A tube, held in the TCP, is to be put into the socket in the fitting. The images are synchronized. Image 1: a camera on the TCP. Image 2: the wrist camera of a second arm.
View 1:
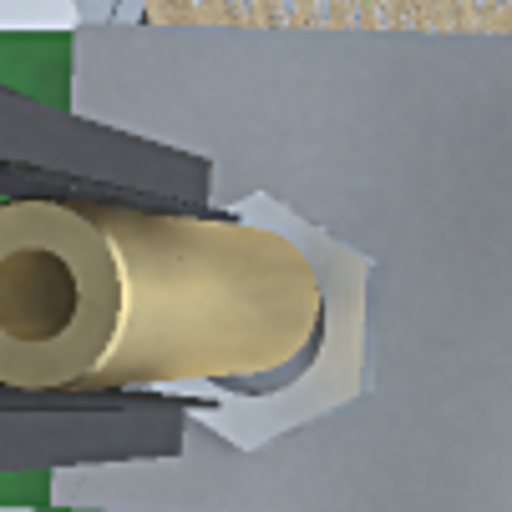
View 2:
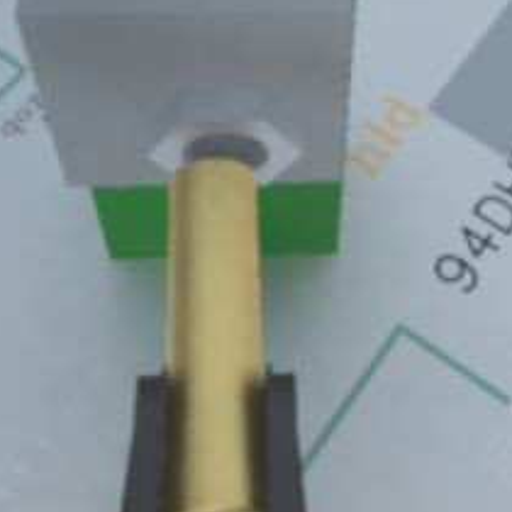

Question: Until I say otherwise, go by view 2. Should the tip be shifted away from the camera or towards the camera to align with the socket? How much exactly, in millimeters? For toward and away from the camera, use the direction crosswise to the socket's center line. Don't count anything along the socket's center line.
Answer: Away, 0.9 mm

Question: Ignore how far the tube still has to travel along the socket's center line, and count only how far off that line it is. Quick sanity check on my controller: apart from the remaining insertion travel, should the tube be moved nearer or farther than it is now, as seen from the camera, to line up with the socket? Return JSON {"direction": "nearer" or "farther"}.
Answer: {"direction": "farther"}

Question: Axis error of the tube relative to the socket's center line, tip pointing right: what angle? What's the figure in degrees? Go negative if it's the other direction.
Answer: -2

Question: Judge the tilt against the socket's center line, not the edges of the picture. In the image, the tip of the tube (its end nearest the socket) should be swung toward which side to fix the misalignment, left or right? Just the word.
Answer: right

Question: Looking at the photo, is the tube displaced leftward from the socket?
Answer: Yes

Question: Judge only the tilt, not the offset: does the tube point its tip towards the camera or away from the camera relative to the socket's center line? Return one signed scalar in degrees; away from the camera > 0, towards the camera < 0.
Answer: 0

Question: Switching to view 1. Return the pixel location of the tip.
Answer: [247, 300]

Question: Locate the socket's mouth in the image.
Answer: [252, 321]

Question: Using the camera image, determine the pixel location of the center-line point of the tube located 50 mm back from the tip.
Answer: [63, 295]

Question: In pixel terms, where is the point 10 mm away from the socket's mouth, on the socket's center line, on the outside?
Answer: [223, 318]

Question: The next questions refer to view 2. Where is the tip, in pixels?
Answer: [212, 179]

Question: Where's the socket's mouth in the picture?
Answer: [225, 155]

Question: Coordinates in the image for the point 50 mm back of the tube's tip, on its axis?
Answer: [215, 479]

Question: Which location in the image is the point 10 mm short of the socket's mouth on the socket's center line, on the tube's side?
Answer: [224, 206]

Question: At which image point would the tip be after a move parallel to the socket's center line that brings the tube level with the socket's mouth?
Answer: [213, 152]

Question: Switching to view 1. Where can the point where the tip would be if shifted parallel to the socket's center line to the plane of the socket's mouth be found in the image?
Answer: [262, 302]
